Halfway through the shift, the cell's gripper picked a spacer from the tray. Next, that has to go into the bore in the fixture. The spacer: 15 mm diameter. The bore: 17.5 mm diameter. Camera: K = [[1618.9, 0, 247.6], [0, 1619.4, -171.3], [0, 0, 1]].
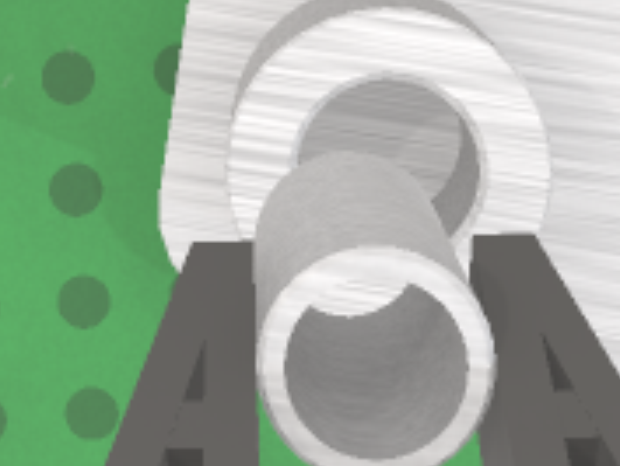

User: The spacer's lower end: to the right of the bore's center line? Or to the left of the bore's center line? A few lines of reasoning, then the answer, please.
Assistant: Leading end at [347, 244], bore at [388, 172]
Gap along the axis ≈ 25.0 mm
Pushed straight in, it lands at [336, 173]
Its miss has a component of 51.8 px to the left
Scale that way ≈ 10.52 px/mm
Offset = 51.8 / 10.52 = 4.9 mm
=> left
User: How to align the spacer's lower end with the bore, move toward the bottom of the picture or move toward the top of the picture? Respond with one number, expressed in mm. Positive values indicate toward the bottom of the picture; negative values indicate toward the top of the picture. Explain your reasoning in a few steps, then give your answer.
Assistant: Leading end at [347, 244], bore at [388, 172]
Gap along the axis ≈ 25.0 mm
Pushed straight in, it lands at [336, 173]
Its miss has a component of 1.5 px toward the bottom of the picture
Scale that way ≈ 10.48 px/mm
Offset = 1.5 / 10.48 = 0.1 mm
=> -0.1
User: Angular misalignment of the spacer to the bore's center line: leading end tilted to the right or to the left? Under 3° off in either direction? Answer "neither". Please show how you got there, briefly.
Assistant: Leading end at [347, 244]
20 mm back along its center line: [366, 324]
If it were straight, that would be at [360, 324]
The difference has a component of 5.8 px to the right
At about 14.85 px/mm, that's 5.8 / 14.85 = 0.4 mm
Its rear end leans asin(0.4 / 20) = 1° that way, so its leading end points to the left
=> neither
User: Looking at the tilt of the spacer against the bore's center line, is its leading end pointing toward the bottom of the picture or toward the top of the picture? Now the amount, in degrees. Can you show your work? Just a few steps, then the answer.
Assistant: Leading end at [347, 244]
20 mm back along its center line: [366, 324]
If it were straight, that would be at [360, 324]
The difference has a component of 0.6 px toward the top of the picture
At about 14.77 px/mm, that's 0.6 / 14.77 = 0.0 mm
Its rear end leans asin(0.0 / 20) = 0° that way
=> 0°
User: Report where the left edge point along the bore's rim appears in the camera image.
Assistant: [297, 171]
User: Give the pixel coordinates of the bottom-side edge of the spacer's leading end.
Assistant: [347, 337]
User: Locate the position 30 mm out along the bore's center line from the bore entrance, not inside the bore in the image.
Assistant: [415, 260]
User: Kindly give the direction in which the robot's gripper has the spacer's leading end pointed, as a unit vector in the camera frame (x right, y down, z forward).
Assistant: [0.00, -0.01, 1.00]
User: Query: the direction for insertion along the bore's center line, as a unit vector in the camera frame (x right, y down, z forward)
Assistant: [0.02, -0.01, 1.00]
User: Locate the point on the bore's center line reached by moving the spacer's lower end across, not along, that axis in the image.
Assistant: [409, 243]
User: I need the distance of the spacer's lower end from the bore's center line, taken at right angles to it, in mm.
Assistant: 4.9
